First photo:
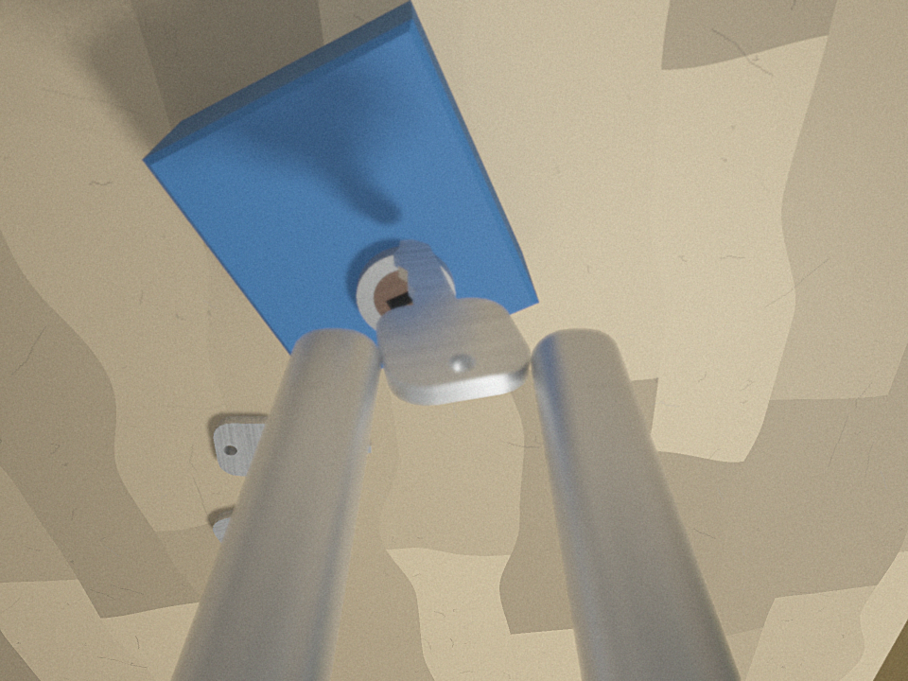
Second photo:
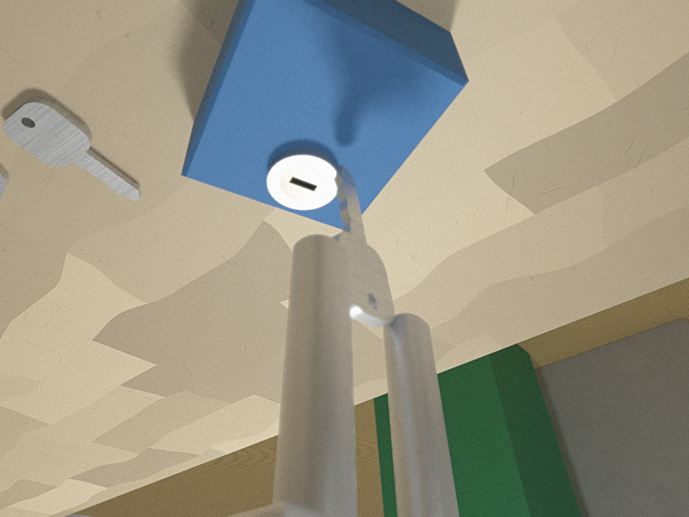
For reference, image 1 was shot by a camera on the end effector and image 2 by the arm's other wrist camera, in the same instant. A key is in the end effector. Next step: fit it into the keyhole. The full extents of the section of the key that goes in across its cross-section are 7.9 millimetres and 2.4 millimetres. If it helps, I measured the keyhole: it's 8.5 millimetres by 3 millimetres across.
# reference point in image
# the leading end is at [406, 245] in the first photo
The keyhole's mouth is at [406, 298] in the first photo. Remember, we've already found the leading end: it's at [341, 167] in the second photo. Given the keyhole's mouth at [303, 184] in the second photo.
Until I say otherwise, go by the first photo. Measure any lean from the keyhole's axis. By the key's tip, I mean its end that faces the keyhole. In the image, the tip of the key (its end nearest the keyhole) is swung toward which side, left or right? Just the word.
left

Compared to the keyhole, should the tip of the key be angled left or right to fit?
Right.

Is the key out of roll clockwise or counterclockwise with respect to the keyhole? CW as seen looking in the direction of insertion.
Clockwise

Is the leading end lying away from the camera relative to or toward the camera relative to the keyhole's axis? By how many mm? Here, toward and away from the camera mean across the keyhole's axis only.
Toward, 13.4 mm

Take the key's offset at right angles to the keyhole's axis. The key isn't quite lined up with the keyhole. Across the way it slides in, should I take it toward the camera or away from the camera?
away

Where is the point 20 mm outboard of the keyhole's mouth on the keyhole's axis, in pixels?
[406, 353]

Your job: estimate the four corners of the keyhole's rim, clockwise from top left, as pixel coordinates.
[385, 300], [421, 285], [427, 296], [391, 311]

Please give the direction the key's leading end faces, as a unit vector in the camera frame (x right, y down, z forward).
[-0.26, -0.56, 0.79]

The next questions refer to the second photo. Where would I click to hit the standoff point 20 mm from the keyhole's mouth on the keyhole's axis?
[303, 235]

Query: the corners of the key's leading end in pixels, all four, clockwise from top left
[335, 167], [342, 163], [347, 167], [340, 171]

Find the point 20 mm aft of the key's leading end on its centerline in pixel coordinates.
[352, 227]

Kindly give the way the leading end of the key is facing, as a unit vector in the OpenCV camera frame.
[-0.15, -0.86, 0.49]

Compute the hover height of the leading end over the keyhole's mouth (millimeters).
2.3 mm

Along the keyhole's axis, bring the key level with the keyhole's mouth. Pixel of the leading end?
[341, 162]

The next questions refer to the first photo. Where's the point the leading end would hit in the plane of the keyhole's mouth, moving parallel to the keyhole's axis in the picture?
[406, 240]

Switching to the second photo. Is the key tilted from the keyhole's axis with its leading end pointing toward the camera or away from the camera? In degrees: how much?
Toward, 9°

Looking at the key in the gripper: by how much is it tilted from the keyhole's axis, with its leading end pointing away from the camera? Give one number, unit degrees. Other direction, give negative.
-9
